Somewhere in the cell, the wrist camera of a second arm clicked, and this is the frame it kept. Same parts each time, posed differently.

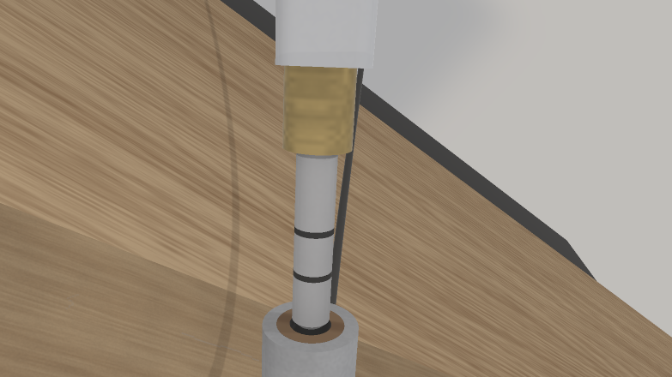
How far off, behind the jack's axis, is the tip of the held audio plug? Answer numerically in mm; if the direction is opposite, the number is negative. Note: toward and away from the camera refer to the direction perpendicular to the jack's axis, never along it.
0.0
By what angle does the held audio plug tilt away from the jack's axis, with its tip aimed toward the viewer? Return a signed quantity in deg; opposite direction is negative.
0.0
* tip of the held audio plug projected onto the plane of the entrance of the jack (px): (310, 323)

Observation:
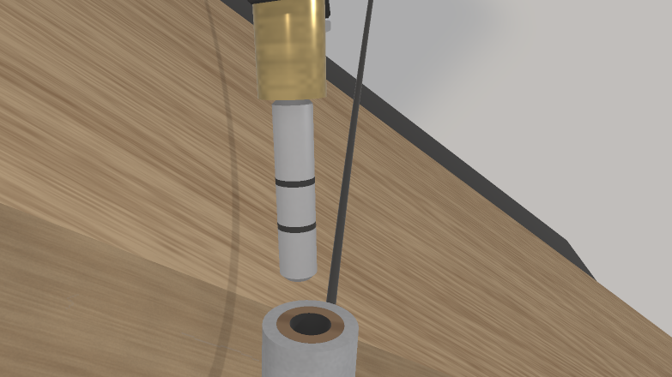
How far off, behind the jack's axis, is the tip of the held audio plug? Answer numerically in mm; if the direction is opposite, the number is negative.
2.7
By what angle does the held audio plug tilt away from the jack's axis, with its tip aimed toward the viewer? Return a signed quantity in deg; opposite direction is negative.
0.9
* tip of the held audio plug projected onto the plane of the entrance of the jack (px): (297, 315)

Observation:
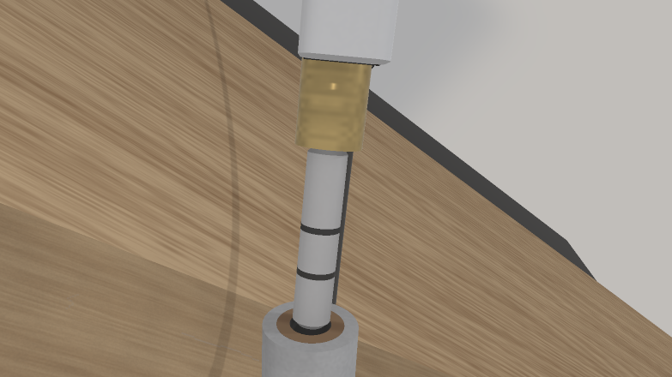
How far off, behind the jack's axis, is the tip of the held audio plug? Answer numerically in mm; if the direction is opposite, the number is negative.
-0.4
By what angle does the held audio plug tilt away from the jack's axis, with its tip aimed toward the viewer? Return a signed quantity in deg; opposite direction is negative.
4.7
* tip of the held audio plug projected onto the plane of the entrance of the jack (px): (310, 324)

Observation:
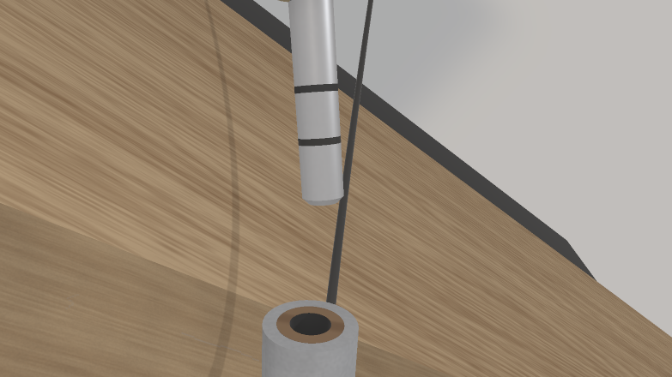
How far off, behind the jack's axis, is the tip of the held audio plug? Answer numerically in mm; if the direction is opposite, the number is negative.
-1.8
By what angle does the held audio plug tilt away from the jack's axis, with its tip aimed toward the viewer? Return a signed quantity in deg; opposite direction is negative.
5.6
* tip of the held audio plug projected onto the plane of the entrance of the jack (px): (317, 329)

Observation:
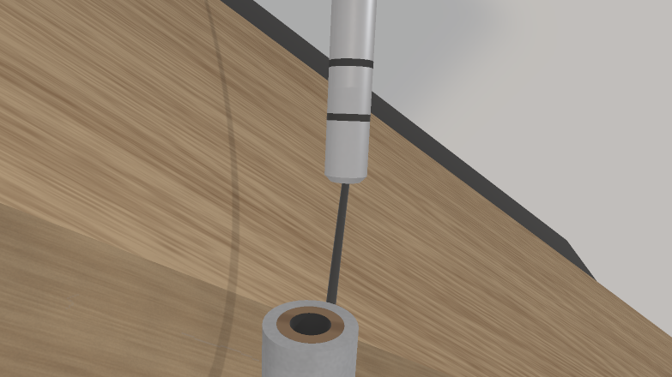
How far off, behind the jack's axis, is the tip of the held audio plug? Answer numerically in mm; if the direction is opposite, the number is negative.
-2.0
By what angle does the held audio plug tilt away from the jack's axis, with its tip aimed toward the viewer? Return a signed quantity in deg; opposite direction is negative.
7.3
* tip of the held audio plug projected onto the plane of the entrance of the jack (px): (336, 331)

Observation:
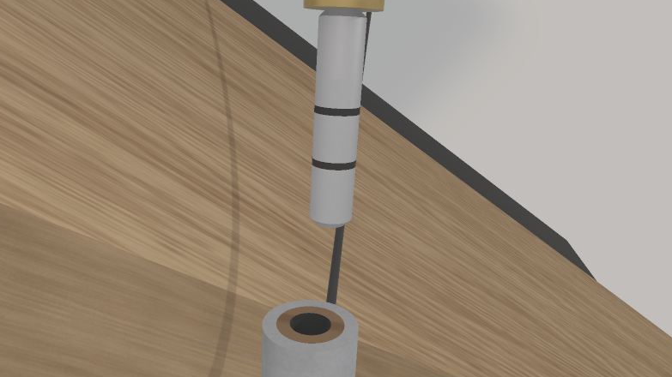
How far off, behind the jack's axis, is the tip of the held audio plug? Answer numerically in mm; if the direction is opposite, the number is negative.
-3.5
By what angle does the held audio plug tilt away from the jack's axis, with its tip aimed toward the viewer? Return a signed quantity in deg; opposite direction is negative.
-1.5
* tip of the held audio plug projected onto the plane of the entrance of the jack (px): (324, 336)

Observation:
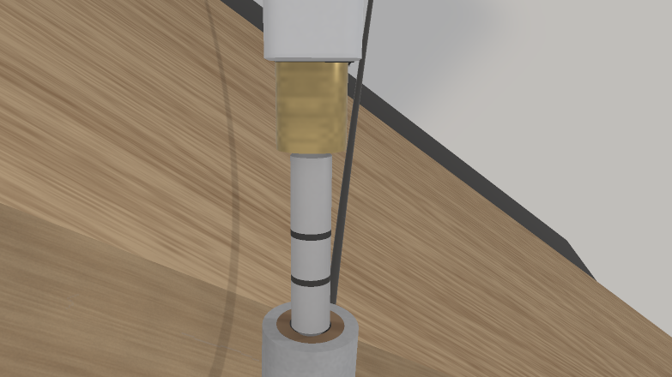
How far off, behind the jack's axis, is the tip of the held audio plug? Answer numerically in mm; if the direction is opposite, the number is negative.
-2.3
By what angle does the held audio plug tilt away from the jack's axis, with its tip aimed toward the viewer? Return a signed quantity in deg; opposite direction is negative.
3.5
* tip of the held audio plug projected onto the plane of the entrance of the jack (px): (310, 331)
